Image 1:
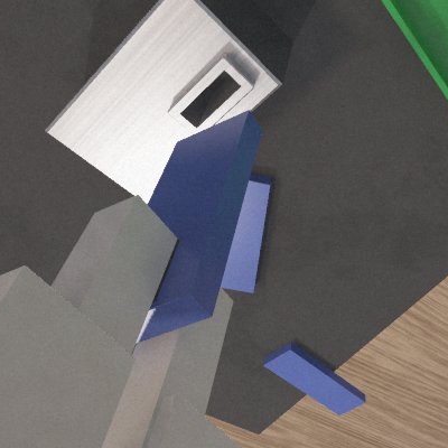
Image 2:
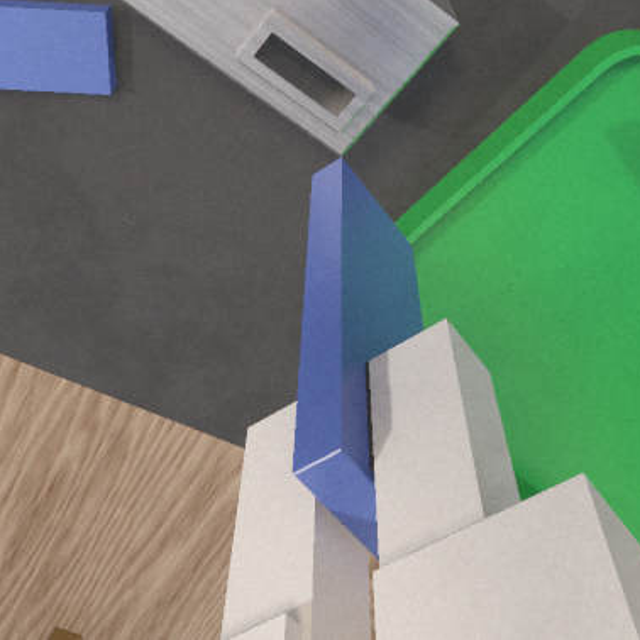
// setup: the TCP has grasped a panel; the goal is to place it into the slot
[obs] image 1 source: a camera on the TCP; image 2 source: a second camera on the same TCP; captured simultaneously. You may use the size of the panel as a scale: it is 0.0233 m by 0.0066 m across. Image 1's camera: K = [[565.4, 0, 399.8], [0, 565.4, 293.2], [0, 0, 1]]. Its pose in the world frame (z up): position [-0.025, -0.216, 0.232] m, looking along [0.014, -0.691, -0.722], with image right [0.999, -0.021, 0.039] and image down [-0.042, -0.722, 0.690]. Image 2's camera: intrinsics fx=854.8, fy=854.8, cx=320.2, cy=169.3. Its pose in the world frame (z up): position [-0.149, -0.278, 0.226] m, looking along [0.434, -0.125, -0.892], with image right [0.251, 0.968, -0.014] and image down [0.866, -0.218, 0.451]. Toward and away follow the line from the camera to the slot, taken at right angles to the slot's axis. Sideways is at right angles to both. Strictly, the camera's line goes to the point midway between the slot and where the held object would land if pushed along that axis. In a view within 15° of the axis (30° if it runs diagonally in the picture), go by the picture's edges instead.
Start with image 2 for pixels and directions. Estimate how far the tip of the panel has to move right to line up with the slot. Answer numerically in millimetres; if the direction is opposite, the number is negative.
-12
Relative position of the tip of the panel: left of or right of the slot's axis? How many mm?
right, 12 mm
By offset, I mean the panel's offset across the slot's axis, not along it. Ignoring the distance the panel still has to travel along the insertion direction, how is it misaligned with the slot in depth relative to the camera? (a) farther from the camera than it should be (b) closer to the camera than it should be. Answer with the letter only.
a
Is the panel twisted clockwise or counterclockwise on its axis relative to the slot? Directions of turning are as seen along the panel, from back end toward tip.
clockwise
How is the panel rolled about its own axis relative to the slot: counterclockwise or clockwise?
clockwise
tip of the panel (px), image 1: (219, 135)
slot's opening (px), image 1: (210, 100)
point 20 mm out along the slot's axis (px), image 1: (197, 128)
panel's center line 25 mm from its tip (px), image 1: (200, 186)
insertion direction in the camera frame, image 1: [-0.04, -0.69, 0.72]
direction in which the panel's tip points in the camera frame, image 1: [-0.04, -0.70, 0.72]
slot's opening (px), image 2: (305, 75)
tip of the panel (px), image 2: (363, 211)
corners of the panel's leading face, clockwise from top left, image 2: (312, 174), (341, 156), (412, 245), (383, 262)
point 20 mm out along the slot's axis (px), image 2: (302, 110)
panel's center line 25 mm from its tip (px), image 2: (366, 288)
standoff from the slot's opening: 43 mm
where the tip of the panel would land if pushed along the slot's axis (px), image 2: (357, 120)
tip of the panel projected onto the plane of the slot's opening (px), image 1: (244, 72)
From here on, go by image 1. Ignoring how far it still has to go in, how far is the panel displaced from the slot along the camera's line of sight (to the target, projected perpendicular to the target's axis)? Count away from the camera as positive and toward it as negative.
-15 mm
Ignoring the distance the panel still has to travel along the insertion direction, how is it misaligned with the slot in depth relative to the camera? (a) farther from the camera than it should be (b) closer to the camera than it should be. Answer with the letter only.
b
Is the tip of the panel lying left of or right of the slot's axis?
right
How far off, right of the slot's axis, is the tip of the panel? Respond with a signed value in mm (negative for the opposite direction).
6
